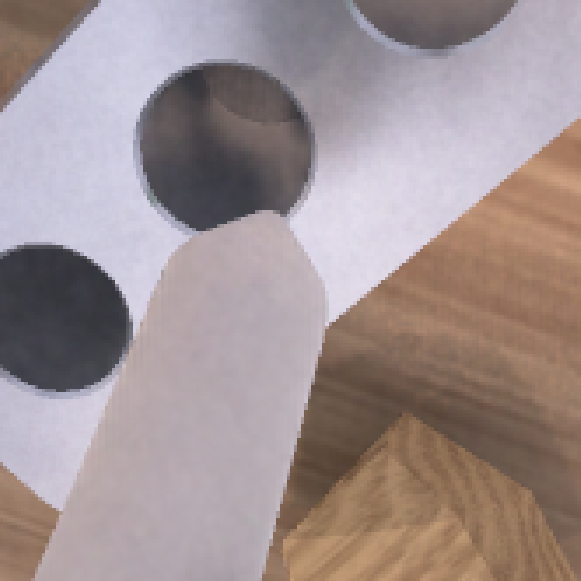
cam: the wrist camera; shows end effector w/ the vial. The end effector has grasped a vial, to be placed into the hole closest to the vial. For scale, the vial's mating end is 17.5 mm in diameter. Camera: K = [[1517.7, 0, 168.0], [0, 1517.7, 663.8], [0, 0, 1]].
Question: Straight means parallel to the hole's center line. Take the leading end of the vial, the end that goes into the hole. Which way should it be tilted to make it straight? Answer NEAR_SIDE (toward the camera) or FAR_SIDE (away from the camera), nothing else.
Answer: FAR_SIDE
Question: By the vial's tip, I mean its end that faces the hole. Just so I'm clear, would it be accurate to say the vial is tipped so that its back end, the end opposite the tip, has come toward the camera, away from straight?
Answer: No
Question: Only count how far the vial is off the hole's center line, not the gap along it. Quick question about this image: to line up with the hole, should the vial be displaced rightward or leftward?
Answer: It should be displaced leftward.
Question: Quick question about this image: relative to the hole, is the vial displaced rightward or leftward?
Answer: It's displaced rightward.
